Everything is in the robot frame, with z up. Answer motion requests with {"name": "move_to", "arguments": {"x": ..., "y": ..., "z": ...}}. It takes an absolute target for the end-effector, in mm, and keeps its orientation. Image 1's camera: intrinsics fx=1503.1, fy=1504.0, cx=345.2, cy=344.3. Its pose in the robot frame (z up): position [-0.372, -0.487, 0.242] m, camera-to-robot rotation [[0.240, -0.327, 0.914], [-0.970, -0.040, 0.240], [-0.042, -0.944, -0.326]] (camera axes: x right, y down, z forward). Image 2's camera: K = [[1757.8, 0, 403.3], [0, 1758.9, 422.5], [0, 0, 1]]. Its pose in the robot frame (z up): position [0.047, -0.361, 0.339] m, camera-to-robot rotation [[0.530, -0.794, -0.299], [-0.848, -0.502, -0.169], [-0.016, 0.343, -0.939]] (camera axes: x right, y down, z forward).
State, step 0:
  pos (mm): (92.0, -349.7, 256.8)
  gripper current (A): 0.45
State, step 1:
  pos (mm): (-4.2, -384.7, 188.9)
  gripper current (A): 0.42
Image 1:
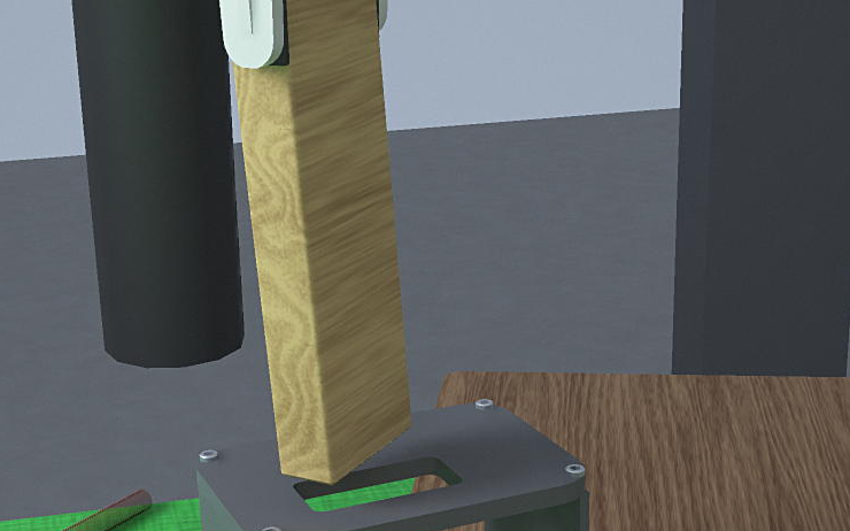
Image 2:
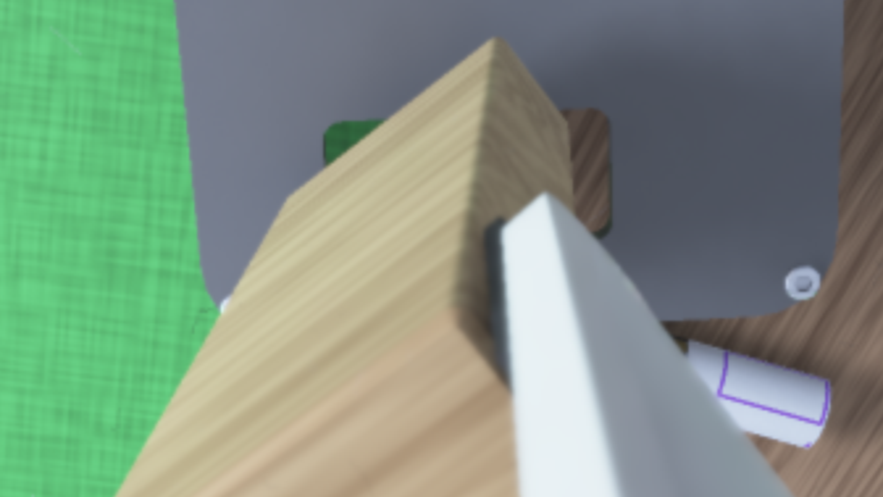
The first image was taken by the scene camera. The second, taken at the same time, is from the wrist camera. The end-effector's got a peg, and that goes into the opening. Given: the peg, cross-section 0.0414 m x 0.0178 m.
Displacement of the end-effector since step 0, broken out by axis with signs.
(-96.2, -35.0, -67.9)
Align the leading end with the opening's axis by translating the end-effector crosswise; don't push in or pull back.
{"name": "move_to", "arguments": {"x": -4.5, "y": -392.8, "z": 188.9}}
